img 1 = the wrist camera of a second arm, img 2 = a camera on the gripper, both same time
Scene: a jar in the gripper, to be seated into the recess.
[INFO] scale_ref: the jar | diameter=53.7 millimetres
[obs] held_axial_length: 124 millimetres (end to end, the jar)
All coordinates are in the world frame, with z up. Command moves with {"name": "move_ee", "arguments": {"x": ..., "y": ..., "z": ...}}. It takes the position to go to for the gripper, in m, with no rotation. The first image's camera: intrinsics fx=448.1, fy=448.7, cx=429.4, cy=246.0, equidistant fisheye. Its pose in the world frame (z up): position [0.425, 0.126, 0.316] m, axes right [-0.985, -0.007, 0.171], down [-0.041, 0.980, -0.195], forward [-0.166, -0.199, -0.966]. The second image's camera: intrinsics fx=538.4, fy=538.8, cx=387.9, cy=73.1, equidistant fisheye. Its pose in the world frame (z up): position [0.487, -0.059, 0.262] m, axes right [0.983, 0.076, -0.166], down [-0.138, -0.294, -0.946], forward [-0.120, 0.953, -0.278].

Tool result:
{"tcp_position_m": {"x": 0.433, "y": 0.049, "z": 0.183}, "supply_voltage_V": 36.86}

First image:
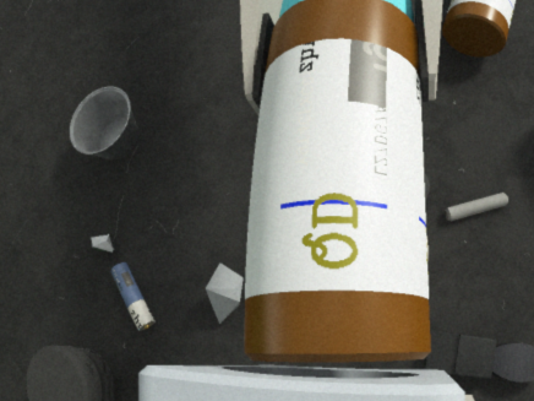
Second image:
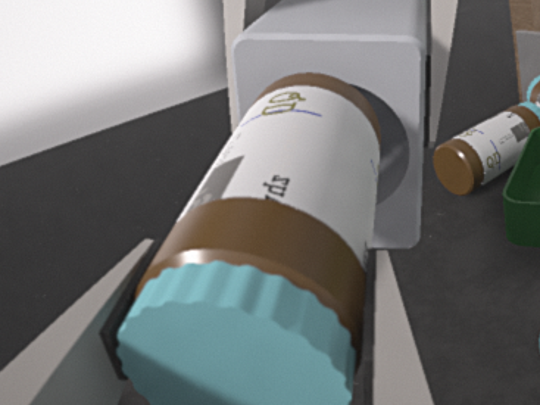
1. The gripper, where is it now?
{"x": 0.433, "y": 0.049, "z": 0.183}
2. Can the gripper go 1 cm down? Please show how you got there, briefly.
Now at {"x": 0.433, "y": 0.049, "z": 0.183}
Move by {"x": 0.000, "y": 0.000, "z": -0.010}
x: 0.433 + 0.000 = 0.433
y: 0.049 + 0.000 = 0.049
z: 0.183 - 0.010 = 0.173
=> {"name": "move_ee", "arguments": {"x": 0.433, "y": 0.049, "z": 0.173}}
